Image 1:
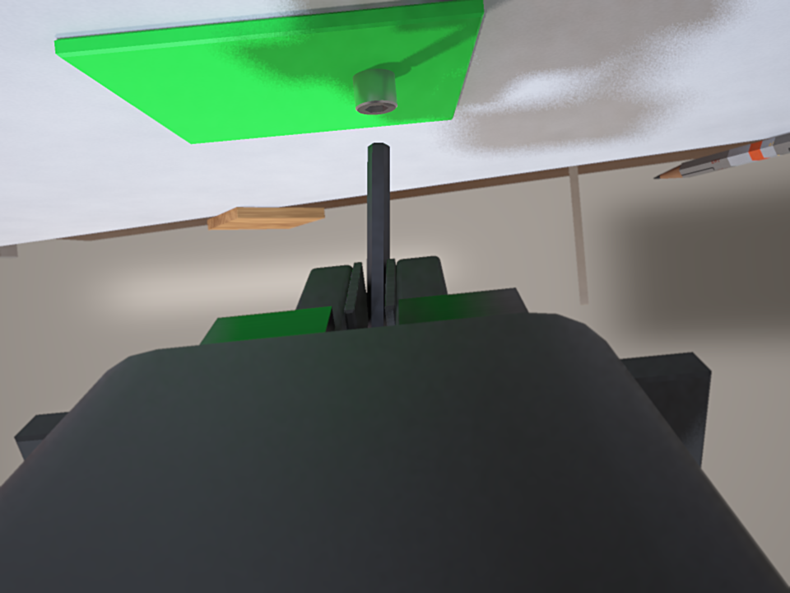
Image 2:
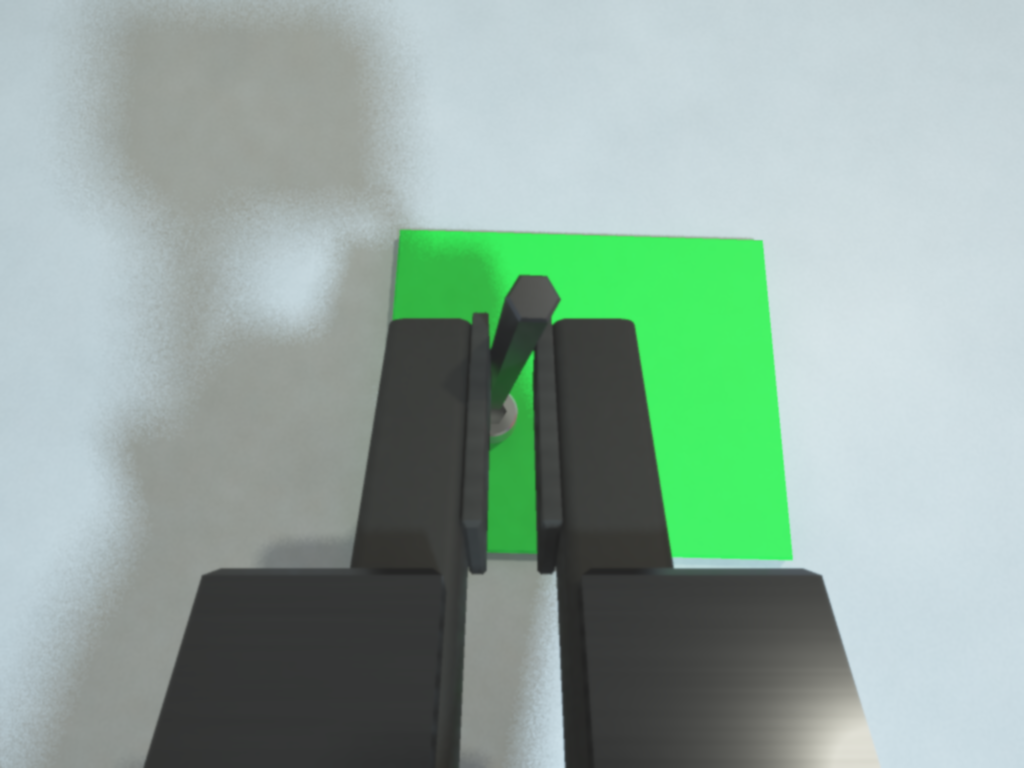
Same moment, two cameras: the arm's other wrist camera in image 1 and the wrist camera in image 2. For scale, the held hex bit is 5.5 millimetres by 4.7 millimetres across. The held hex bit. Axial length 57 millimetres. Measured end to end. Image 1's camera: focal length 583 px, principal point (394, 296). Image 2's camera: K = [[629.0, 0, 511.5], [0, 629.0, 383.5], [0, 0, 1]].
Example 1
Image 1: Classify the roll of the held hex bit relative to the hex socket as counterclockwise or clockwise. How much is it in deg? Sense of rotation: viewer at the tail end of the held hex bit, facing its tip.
counterclockwise, 1°

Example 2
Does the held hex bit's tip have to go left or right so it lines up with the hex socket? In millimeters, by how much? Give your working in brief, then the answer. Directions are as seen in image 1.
Tip at (378, 145), hex socket at (376, 108)
Gap along the axis ≈ 8.5 mm
Pushed straight in, it lands at (375, 109)
Its miss has a component of 1.1 px left
Scale that way ≈ 4.21 px/mm
Offset = 1.1 / 4.21 = 0.3 mm
Answer: right, 0.3 mm

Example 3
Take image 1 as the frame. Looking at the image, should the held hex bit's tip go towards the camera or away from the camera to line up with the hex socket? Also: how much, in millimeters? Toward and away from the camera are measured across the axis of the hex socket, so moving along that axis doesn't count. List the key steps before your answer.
Image 1: tip at (378, 145), hex socket at (376, 108)
Image 2: tip at (492, 396), hex socket at (491, 410)
Let g be the gap along the axis, d the offset away from image 1's camera, and s the offset to the right in image 1
s ≈ -0.3 mm
In image 1 it looks 8.3 mm out along the axis: 0.96 g + 0.29 d = 8.3
In image 2 it looks 2.6 mm out along the axis: 0.23 g + 0.96 d + 0.12 s = 2.6
Solving: g = 8.4 mm, d = 0.7 mm
Answer: towards, 0.7 mm

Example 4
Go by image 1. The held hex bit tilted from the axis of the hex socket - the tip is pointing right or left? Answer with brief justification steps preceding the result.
Tip at (378, 145)
30 mm back along its center line: (378, 270)
If it were straight, that would be at (389, 271)
The difference has a component of 11.3 px left
At about 4.22 px/mm, that's 11.3 / 4.22 = 2.7 mm
Its tail end leans asin(2.7 / 30) = 5° that way, so its tip points right
Answer: right

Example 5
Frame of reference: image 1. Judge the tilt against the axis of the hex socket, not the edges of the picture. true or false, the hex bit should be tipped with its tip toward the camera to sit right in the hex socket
true

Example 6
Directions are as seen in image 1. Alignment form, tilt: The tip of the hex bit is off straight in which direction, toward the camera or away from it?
The tip is off straight by 5° away from the camera.
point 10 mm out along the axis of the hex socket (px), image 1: (380, 151)
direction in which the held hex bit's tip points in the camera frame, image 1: [0.00, -1.00, 0.07]
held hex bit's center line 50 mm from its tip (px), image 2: (525, 317)
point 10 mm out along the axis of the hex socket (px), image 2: (491, 398)
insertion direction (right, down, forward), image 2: [-0.01, 0.28, 0.96]
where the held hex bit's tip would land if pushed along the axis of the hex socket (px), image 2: (493, 407)

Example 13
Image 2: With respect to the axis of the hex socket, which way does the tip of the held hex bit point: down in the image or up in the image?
up

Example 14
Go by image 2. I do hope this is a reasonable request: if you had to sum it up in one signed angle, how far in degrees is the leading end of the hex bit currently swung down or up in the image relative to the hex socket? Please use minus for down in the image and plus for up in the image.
+5°
